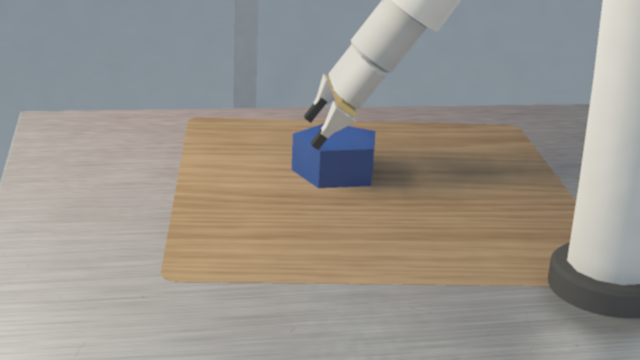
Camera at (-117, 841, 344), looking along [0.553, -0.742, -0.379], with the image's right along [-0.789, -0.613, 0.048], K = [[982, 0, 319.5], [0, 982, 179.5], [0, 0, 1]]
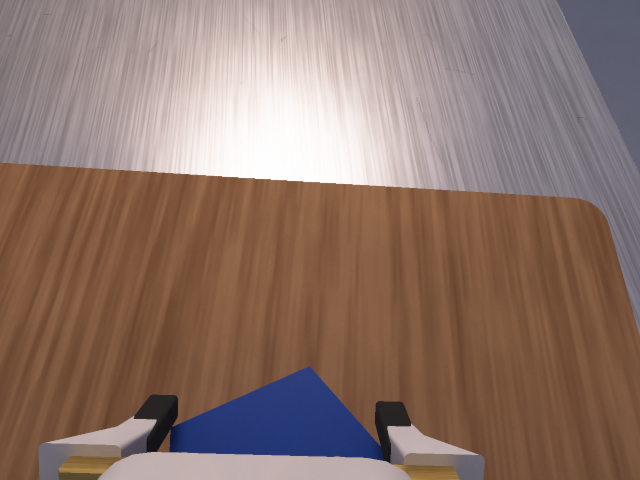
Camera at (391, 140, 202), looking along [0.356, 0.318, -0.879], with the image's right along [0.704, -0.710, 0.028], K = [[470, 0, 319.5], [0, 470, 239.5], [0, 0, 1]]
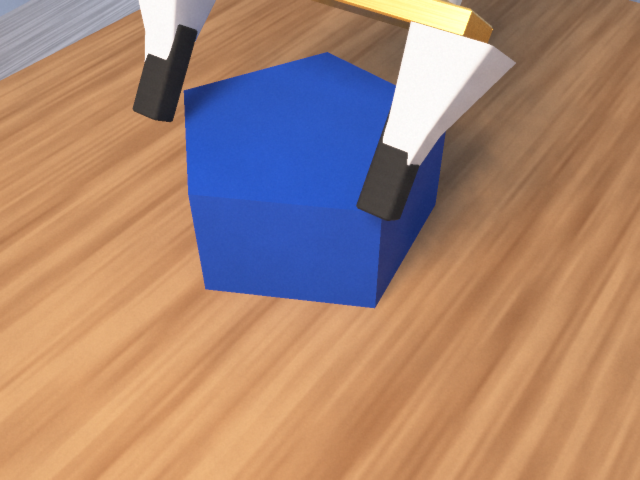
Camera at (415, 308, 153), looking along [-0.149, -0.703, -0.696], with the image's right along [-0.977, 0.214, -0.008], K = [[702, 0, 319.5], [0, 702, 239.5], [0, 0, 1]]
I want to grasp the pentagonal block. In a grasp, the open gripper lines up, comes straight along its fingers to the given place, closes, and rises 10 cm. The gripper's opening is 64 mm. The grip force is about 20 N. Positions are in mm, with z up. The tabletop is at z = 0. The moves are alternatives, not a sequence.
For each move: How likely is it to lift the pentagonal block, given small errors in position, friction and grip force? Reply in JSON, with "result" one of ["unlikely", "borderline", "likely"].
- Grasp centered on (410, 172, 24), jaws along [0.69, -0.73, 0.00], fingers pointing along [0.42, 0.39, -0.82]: {"result": "unlikely"}
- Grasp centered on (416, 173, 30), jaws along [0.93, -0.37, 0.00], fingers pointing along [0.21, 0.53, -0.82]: {"result": "unlikely"}
